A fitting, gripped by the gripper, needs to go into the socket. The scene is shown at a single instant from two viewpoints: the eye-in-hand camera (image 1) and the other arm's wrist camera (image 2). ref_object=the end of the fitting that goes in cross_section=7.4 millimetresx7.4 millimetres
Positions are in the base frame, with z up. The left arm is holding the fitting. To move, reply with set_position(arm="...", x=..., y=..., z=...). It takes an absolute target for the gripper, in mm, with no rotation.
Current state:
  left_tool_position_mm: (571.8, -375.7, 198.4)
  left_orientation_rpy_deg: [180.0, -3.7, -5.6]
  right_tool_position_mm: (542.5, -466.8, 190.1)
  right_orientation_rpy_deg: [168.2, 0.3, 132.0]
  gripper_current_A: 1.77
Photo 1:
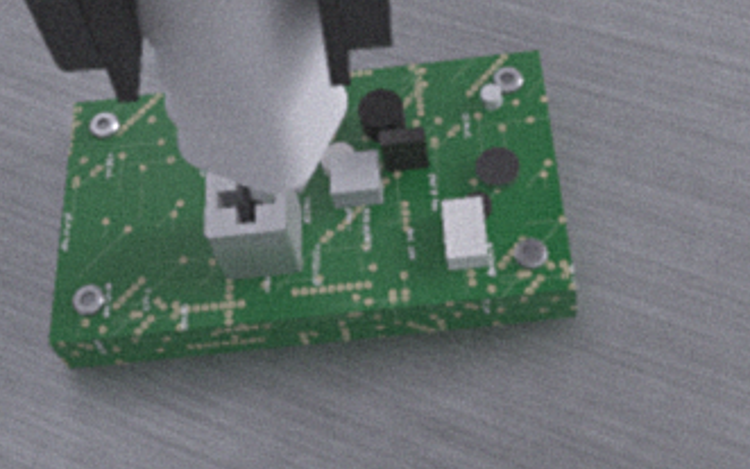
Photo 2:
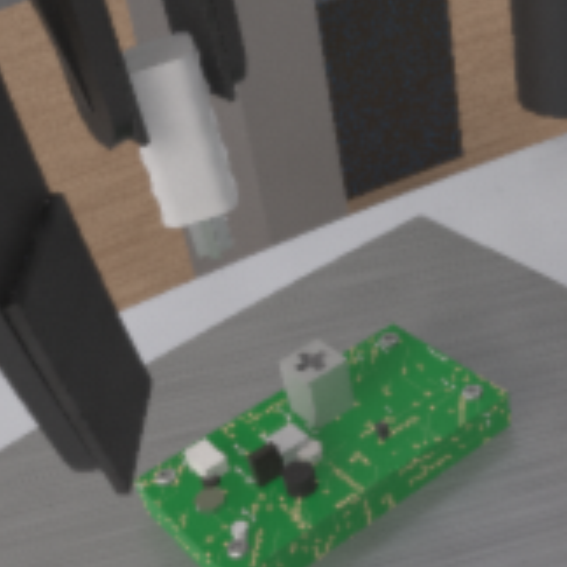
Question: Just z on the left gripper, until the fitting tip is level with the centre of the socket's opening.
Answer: set_position(arm="left", x=571.8, y=-375.7, z=171.1)
